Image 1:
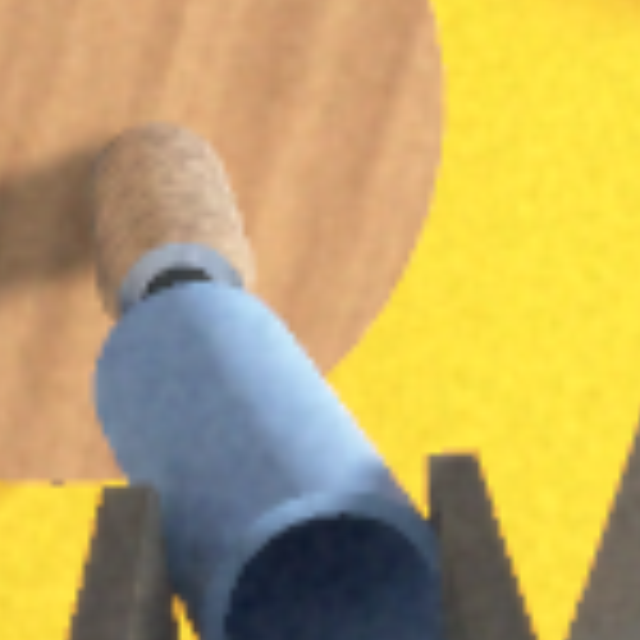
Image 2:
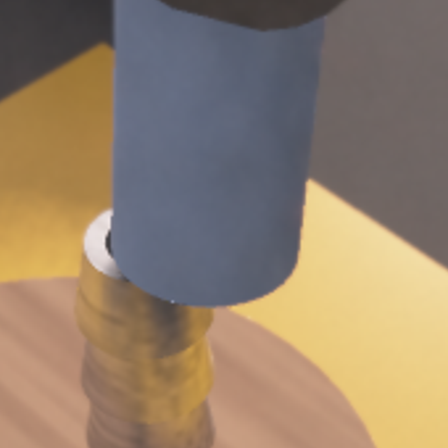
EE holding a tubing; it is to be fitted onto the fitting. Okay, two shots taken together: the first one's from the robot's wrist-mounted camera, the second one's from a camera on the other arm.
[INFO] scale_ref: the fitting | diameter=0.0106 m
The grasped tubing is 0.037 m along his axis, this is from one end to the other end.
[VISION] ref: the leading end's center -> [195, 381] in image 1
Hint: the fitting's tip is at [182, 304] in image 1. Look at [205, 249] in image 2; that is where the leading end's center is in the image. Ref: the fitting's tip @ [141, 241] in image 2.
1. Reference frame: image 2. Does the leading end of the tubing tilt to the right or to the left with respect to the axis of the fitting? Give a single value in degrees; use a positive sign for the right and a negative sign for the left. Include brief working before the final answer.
Leading end at [205, 249]
10 mm back along its center line: [212, 132]
If it were straight, that would be at [204, 141]
The difference has a component of 9.2 px to the right
At about 14.93 px/mm, that's 9.2 / 14.93 = 0.6 mm
Its back end leans asin(0.6 / 10) = 3° that way, so its leading end points to the left
Final answer: -3
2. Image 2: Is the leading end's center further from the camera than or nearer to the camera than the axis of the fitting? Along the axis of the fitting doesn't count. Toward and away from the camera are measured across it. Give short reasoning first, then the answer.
Image 2: leading end at [205, 249], fitting at [141, 241]
Image 1: leading end at [195, 381], fitting at [182, 304]
Let g be the gap along the axis, d the offset away from image 2's camera, and s the offset to the right in image 2
s ≈ 4.5 mm
In image 2 it looks -0.8 mm out along the axis: 0.72 g + 0.69 d - 0.02 s = -0.8
In image 1 it looks -0.2 mm across the axis (right is positive): 0.94 d + 0.34 s = -0.2
Solving: g = 0.8 mm, d = -1.8 mm
Final answer: nearer
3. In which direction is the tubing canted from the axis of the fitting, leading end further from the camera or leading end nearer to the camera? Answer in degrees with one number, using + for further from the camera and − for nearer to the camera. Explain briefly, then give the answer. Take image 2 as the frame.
Leading end at [205, 249]
10 mm back along its center line: [212, 132]
If it were straight, that would be at [204, 141]
The difference has a component of 9.6 px further from the camera
At about 9.77 px/mm, that's 9.6 / 9.77 = 1.0 mm
Its back end leans asin(1.0 / 10) = 6° that way, so its leading end points nearer to the camera
Final answer: -6
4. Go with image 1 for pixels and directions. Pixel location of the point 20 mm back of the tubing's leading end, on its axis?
[260, 493]
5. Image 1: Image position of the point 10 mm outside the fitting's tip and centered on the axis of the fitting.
[193, 353]
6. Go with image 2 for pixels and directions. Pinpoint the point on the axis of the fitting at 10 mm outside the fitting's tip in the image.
[136, 134]
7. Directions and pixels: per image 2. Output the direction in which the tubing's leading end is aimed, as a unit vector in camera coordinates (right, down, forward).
[-0.07, 0.74, 0.67]
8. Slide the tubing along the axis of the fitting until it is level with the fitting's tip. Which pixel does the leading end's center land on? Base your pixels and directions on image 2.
[205, 258]
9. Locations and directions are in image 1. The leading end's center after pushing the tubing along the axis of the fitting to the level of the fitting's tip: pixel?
[194, 376]
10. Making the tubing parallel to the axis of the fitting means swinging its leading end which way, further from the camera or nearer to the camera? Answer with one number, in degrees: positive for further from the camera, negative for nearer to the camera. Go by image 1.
+1
